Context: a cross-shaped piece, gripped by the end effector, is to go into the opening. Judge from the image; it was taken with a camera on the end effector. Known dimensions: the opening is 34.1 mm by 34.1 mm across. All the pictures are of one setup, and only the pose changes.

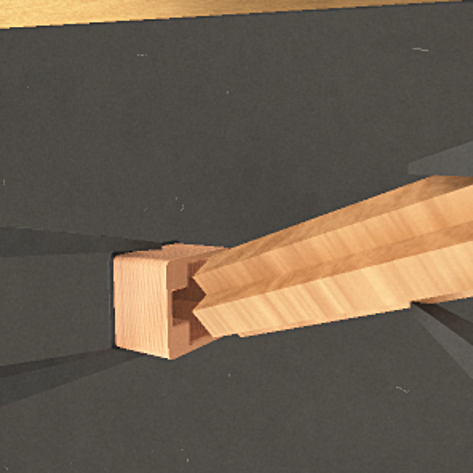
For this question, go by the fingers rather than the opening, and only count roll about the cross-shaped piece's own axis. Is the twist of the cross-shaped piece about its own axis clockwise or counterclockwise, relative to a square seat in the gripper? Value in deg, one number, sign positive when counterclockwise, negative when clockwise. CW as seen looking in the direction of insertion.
+31
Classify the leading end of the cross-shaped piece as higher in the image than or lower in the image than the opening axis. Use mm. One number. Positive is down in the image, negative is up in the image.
-3
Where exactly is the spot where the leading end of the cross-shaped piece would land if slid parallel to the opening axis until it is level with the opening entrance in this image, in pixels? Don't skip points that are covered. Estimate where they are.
(198, 292)
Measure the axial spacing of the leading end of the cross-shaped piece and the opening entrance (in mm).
15 mm

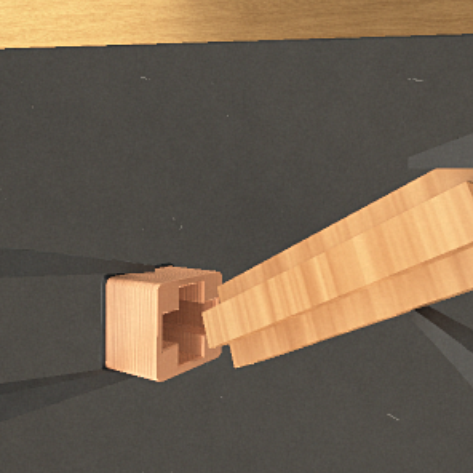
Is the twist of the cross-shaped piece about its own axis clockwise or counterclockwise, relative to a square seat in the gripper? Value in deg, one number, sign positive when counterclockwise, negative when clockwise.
-5
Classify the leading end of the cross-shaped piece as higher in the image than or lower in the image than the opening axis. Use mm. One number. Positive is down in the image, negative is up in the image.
-3
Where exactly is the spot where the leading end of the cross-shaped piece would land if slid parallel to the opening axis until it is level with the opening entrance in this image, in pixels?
(191, 316)
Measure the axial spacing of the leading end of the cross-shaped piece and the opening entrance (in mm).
26 mm

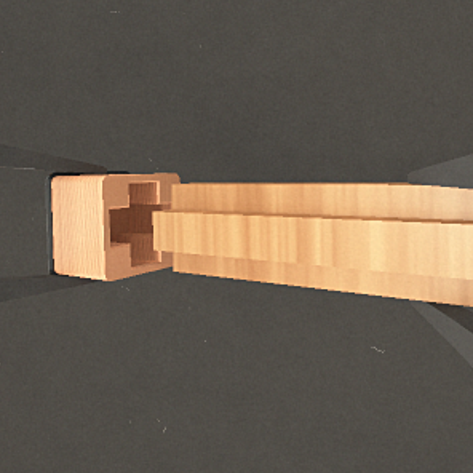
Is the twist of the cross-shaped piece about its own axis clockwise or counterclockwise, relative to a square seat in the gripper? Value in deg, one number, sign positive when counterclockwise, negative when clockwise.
0
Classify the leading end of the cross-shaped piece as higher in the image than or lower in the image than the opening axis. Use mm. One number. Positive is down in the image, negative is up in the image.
0
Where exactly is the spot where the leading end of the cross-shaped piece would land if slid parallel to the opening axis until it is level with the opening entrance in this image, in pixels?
(145, 223)
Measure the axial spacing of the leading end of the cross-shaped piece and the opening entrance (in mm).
21 mm

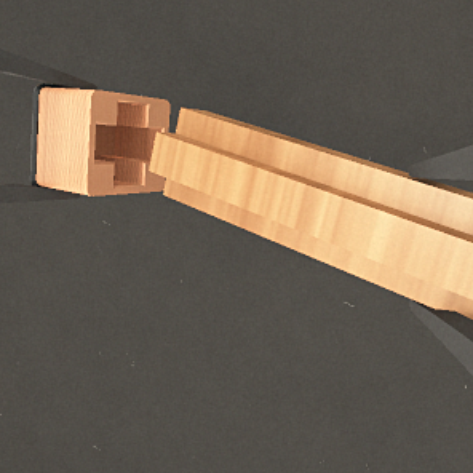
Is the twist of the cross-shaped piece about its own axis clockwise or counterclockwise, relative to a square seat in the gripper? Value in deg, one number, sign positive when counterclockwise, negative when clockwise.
0
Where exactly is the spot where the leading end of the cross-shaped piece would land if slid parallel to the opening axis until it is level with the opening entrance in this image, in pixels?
(126, 144)
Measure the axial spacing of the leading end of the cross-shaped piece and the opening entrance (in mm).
31 mm

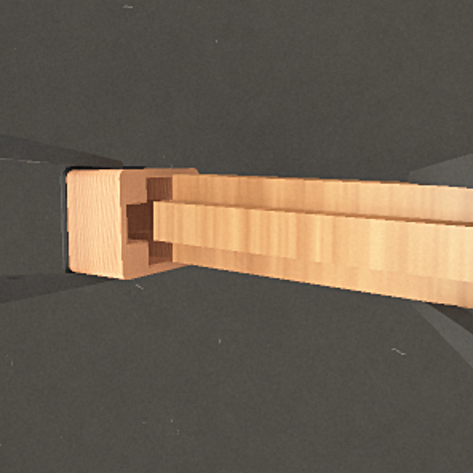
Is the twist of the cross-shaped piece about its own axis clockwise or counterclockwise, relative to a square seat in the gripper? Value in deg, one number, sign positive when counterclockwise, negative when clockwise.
0
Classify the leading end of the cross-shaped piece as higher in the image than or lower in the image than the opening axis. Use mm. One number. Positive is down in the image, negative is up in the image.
-2
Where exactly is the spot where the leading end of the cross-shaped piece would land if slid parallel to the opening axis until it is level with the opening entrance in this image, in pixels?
(168, 215)
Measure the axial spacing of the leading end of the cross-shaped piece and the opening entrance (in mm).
8 mm

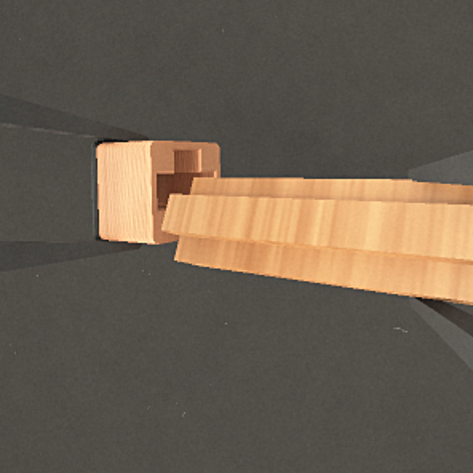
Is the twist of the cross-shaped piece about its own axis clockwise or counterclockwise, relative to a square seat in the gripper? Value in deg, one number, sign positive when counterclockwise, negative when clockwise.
-19
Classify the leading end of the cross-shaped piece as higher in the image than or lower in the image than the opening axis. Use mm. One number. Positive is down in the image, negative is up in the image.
+13
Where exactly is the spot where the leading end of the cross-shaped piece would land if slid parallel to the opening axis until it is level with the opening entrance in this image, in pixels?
(180, 221)
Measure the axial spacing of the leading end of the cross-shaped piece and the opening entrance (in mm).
8 mm

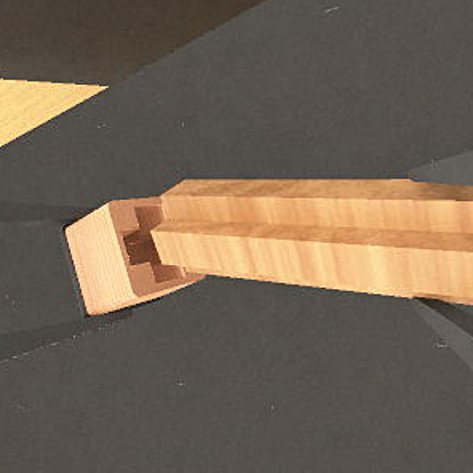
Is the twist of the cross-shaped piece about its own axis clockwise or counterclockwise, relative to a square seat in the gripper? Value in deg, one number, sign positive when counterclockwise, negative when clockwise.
+22
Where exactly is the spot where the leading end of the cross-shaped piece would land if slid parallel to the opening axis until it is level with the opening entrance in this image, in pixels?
(144, 245)
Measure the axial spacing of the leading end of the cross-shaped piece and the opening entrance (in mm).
25 mm
